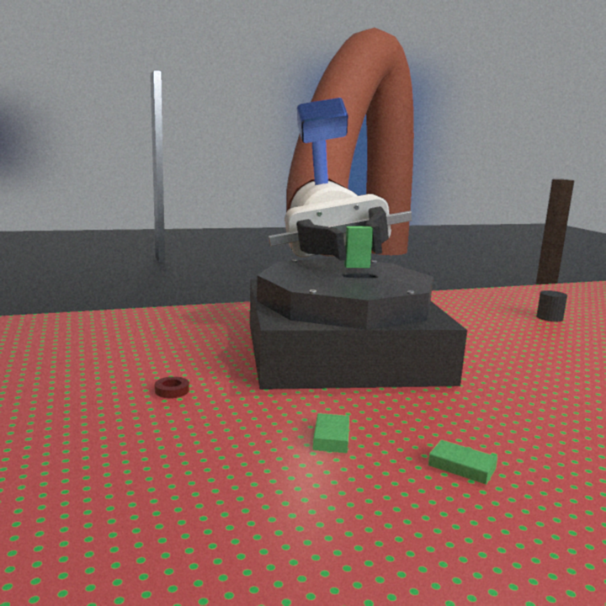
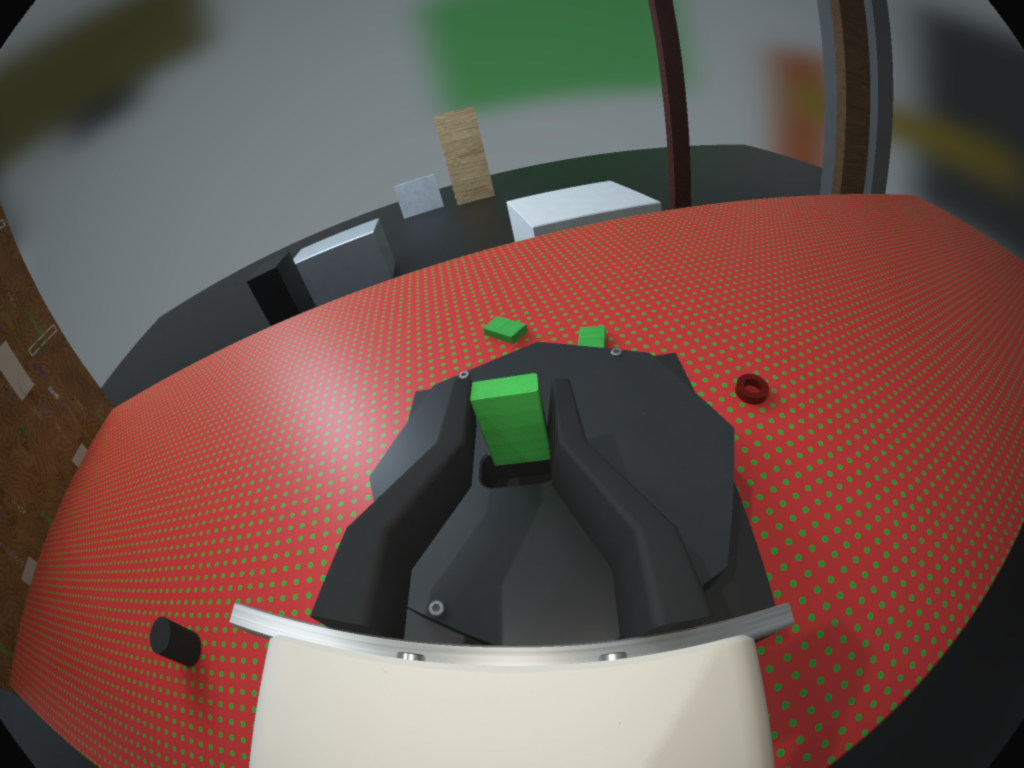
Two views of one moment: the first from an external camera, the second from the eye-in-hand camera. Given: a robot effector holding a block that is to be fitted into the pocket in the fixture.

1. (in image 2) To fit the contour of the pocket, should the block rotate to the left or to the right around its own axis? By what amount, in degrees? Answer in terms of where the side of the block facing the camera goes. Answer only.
0°
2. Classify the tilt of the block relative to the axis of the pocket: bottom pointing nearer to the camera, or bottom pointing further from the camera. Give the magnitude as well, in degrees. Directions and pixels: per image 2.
0°
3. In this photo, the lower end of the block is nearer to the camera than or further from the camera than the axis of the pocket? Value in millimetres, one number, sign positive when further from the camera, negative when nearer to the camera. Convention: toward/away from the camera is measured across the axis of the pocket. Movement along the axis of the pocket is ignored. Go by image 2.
-0.6
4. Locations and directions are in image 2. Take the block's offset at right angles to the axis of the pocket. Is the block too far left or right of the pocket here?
right
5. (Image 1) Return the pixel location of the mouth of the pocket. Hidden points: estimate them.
(359, 275)
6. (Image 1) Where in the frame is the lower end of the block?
(356, 266)
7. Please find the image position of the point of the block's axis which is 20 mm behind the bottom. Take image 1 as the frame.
(358, 241)
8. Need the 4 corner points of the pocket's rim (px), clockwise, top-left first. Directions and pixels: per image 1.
(341, 273), (374, 273), (378, 277), (344, 277)
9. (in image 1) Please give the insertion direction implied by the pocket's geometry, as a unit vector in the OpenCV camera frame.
[-0.04, 0.96, 0.28]
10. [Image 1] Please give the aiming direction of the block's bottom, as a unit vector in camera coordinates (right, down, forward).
[-0.04, 0.96, 0.28]
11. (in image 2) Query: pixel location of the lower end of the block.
(522, 453)
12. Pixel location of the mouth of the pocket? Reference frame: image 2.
(518, 466)
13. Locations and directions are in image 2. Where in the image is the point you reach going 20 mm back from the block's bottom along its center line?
(511, 414)
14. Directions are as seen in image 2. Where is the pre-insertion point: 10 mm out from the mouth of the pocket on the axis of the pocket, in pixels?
(512, 449)
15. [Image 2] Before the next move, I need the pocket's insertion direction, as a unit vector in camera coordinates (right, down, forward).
[0.19, 0.73, 0.66]
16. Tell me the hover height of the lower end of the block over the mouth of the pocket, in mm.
7.2
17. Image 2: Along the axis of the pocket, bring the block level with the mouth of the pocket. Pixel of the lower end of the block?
(525, 465)
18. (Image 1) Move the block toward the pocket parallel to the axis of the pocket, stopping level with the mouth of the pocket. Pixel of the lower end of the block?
(356, 275)
